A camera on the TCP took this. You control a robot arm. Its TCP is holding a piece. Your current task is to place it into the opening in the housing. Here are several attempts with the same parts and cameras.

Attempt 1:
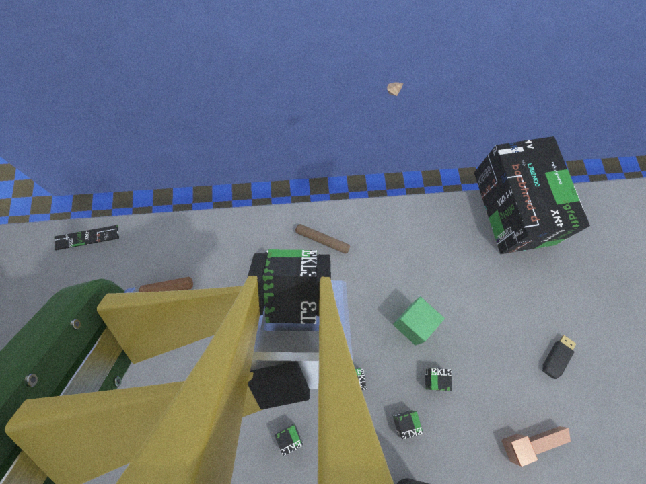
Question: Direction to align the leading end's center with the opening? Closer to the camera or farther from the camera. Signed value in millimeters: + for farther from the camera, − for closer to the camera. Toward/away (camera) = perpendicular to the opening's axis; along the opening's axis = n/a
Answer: 0.0
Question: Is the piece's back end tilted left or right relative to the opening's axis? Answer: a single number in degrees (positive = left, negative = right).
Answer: 0
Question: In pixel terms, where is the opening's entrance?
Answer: [292, 311]

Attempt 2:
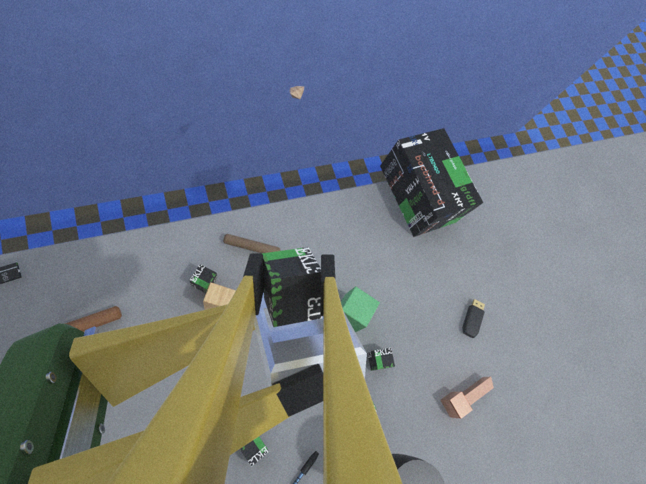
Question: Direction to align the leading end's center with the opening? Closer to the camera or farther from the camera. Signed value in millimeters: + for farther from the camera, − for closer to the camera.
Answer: 5.6
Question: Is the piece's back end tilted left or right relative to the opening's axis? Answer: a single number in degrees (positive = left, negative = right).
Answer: 0
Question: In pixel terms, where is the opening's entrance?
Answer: [294, 319]

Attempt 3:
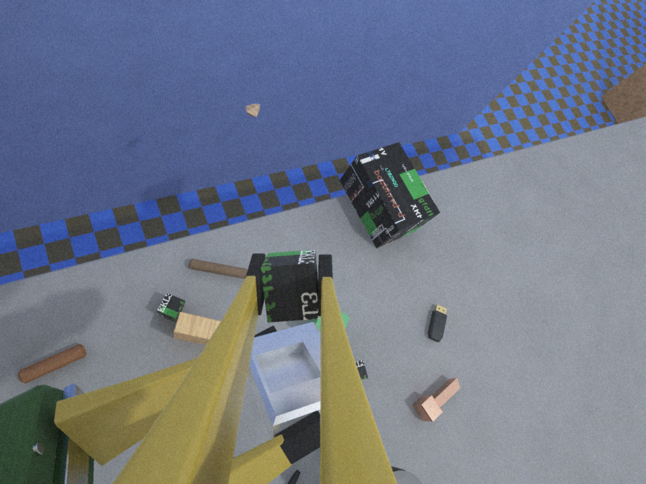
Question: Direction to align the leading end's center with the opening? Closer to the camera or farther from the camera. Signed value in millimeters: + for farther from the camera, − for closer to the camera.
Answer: 3.7
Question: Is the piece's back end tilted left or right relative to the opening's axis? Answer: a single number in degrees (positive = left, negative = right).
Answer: 4
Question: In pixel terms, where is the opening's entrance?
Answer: [288, 365]
